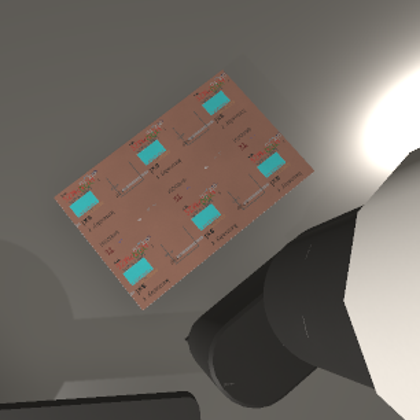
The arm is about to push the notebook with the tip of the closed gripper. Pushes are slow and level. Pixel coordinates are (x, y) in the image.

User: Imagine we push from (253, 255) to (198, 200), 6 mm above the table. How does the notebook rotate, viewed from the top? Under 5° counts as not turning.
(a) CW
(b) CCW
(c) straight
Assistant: c
